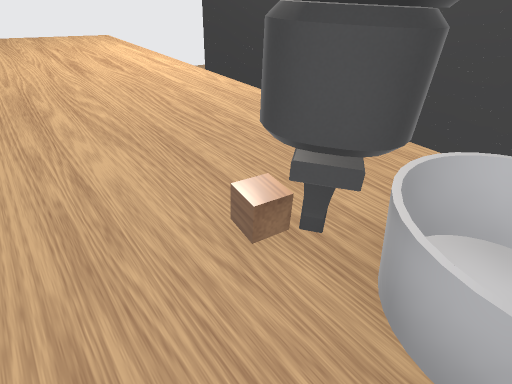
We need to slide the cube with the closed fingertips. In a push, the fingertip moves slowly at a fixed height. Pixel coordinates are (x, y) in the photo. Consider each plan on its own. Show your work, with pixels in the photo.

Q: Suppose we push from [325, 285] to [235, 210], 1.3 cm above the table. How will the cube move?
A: Center of mass: [260, 206]
Looking along the push, its line passes 1.4 cm left of the center of mass.
Pushing on the left turns it clockwise.
Answer: It slides, and turns clockwise by about 60° (seen from above).

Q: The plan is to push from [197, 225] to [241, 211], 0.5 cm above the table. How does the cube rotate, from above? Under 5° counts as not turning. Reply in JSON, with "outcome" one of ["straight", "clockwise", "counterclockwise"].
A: Center of mass: [260, 206]
Looking along the push, its line passes 1.0 cm left of the center of mass.
Pushing on the left turns it clockwise.
Answer: {"outcome": "clockwise"}

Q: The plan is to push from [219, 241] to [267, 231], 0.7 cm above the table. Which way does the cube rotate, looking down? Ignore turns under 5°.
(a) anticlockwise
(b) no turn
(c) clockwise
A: Center of mass: [260, 206]
Looking along the push, its line passes 1.5 cm right of the center of mass.
Pushing on the right turns it counterclockwise.
Answer: a
